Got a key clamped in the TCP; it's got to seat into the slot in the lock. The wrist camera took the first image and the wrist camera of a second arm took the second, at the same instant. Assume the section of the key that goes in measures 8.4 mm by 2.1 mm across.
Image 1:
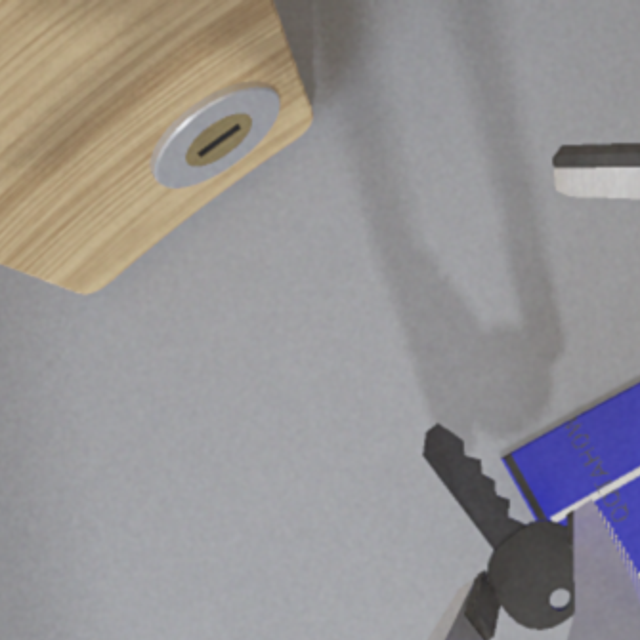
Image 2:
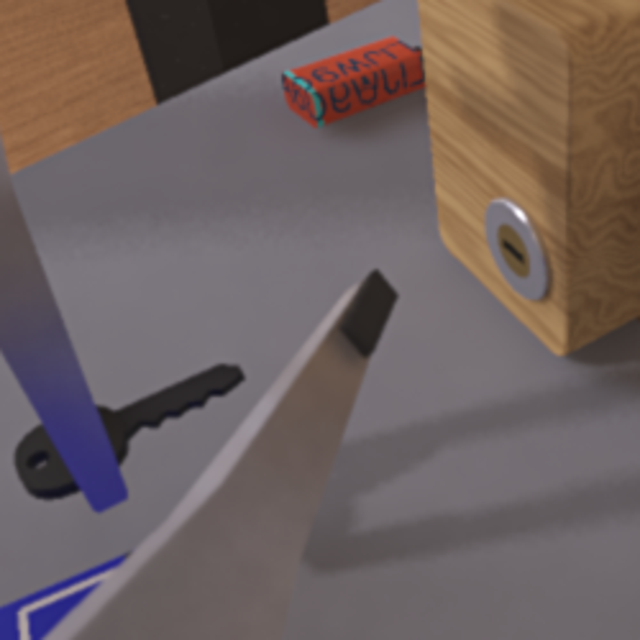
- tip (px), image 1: (431, 427)
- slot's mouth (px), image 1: (219, 140)
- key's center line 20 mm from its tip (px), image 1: (499, 518)
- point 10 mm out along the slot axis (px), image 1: (245, 177)
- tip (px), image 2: (242, 372)
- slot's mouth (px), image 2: (513, 251)
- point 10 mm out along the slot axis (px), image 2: (479, 266)
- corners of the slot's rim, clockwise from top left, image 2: (502, 237), (524, 256), (524, 265), (503, 246)
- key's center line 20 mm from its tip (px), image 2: (142, 418)
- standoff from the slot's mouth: 68.5 mm
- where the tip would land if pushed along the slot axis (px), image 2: (515, 249)
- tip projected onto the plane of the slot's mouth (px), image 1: (221, 135)

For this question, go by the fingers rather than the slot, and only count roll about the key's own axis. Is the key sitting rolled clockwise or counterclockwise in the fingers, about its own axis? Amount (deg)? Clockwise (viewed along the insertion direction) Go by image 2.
10° clockwise

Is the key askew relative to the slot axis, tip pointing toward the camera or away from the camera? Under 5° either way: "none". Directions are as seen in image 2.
none

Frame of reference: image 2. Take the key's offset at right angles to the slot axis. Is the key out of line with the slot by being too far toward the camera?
Yes

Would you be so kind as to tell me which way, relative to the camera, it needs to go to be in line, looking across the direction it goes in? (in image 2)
Away from the camera

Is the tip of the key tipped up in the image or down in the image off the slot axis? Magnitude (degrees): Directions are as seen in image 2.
0°
